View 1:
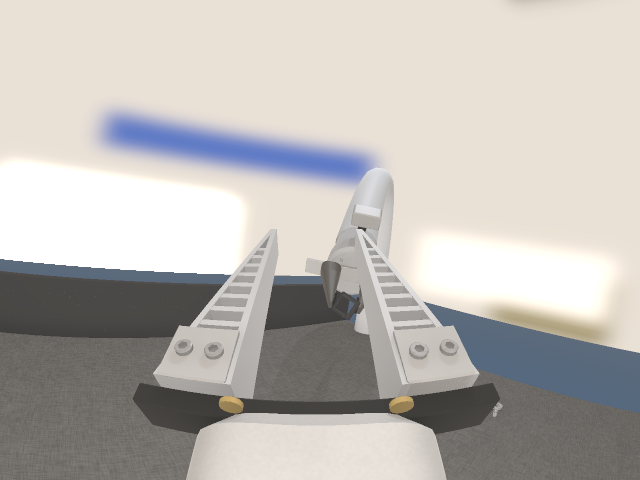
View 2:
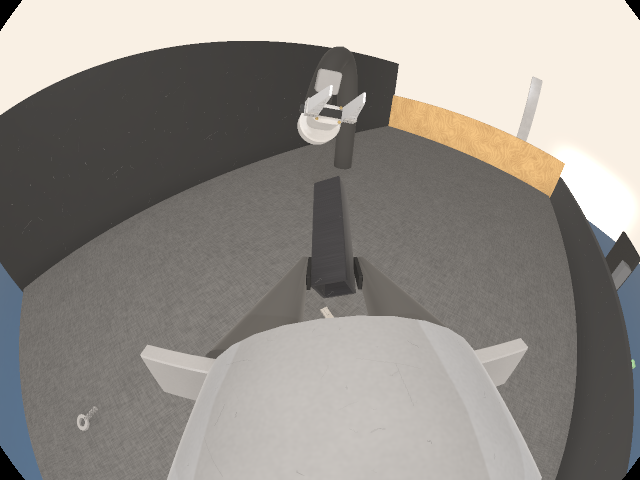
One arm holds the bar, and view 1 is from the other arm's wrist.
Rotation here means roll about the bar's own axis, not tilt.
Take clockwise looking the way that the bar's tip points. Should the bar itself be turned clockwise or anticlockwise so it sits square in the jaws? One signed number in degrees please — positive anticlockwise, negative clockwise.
-22

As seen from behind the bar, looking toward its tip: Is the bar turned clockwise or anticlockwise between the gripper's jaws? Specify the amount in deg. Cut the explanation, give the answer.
Anticlockwise, 22°

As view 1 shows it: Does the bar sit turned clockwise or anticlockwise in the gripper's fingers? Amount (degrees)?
Clockwise, 22°

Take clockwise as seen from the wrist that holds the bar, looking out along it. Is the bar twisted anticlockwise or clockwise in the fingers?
Anticlockwise
